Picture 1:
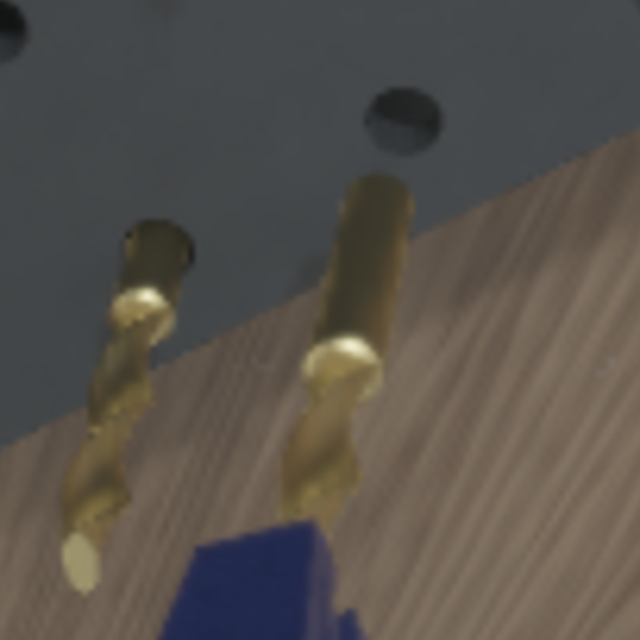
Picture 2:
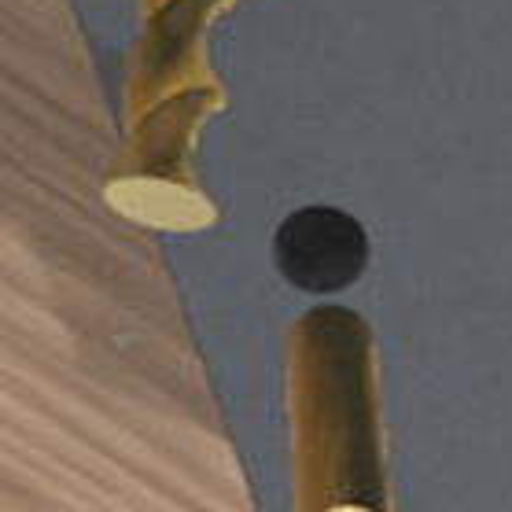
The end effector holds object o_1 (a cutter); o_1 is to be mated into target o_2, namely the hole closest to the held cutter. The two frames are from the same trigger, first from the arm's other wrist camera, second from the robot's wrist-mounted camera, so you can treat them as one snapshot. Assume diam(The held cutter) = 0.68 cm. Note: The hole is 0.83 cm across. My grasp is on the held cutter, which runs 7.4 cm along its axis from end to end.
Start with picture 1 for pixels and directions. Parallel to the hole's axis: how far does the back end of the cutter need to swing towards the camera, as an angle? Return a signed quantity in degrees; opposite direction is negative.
-1
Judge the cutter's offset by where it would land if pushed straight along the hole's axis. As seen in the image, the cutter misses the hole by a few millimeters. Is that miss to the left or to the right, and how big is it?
To the left, 1.9 mm
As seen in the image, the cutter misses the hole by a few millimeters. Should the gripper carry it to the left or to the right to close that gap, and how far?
To the right, 1.9 mm
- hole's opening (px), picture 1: (403, 121)
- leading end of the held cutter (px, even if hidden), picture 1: (379, 201)
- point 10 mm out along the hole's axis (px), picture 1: (401, 164)
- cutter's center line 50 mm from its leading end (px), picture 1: (319, 489)
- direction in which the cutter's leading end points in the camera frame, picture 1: [0.10, -0.63, 0.77]
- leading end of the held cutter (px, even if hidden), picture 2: (330, 340)
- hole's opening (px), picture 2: (320, 249)
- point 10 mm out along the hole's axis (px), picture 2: (319, 306)
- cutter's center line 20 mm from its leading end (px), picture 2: (339, 463)
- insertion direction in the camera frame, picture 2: [-0.03, -0.64, 0.76]
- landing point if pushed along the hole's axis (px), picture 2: (331, 231)
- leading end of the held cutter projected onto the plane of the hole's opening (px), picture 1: (386, 117)
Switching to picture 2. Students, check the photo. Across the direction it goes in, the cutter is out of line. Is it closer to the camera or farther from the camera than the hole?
Closer
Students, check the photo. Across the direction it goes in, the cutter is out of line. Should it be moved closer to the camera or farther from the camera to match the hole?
Farther
